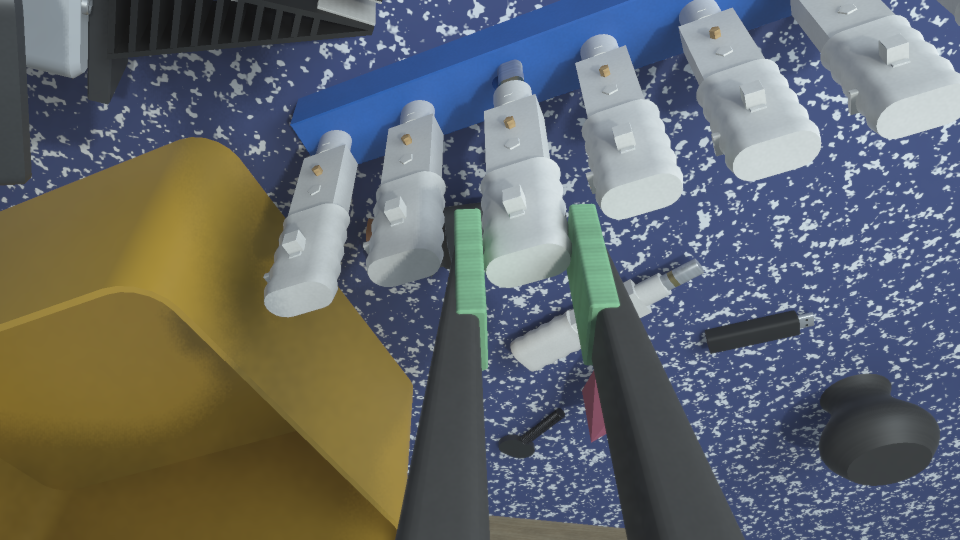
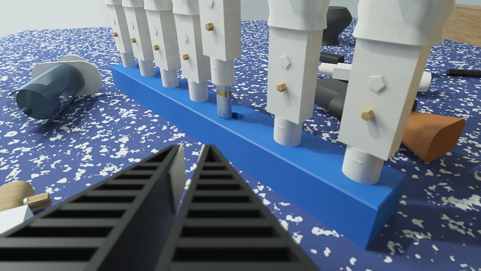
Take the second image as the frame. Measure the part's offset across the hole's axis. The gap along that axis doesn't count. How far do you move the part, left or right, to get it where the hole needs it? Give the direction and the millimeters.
5.3 mm right
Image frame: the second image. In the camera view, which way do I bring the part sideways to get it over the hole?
To the right
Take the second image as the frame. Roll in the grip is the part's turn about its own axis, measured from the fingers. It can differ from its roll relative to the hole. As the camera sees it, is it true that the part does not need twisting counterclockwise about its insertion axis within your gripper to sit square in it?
Yes
